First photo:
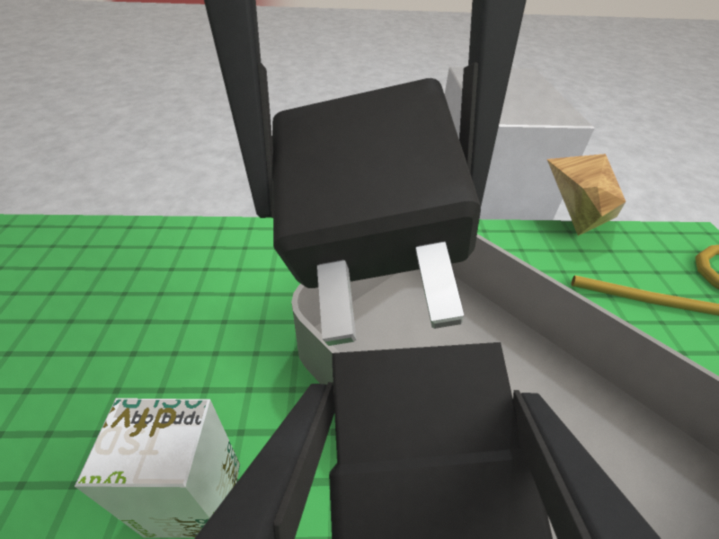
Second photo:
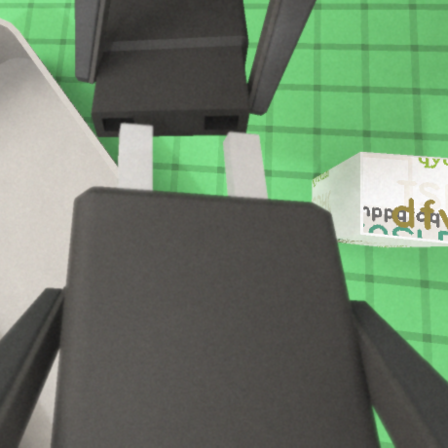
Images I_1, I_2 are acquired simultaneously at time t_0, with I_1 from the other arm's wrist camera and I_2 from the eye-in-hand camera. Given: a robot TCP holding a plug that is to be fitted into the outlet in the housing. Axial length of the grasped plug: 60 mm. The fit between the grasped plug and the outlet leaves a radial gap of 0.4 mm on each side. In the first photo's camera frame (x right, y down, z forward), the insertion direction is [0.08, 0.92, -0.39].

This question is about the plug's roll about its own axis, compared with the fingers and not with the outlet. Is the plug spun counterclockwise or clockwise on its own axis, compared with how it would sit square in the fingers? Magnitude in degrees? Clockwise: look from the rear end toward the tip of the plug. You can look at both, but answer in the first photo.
13° clockwise
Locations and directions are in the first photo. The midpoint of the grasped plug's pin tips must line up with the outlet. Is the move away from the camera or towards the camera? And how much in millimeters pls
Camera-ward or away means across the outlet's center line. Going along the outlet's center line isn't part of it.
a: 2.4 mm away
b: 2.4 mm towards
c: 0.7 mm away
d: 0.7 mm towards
a
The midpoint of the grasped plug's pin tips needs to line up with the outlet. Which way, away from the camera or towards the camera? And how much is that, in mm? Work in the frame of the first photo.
2.4 mm away
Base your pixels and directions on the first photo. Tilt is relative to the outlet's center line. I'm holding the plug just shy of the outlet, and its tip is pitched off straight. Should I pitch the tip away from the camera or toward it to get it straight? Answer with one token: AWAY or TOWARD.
AWAY
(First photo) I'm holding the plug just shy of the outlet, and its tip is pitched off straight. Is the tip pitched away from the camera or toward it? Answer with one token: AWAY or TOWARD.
TOWARD
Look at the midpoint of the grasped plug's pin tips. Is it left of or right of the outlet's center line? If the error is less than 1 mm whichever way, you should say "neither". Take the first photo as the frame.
left
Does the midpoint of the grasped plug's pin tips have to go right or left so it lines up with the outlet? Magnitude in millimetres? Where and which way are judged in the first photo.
3.7 mm right
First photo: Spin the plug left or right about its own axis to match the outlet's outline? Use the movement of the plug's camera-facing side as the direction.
right
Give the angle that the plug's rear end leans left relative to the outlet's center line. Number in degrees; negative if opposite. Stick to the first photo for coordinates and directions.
3
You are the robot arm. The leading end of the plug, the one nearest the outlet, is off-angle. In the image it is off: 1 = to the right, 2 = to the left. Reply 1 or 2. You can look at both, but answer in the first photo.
1
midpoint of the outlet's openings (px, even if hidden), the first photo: [414, 352]
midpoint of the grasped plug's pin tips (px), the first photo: [393, 333]
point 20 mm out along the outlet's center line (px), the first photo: [402, 261]
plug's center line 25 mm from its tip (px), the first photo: [376, 230]
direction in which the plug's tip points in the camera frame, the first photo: [0.11, 0.87, -0.48]
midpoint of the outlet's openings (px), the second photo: [169, 123]
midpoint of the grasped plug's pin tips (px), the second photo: [188, 132]
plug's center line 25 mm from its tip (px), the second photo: [193, 250]
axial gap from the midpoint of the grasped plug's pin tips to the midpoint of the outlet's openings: 3.8 mm
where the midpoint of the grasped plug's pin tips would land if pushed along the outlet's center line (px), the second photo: [188, 118]
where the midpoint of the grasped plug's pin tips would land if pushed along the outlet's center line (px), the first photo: [395, 351]
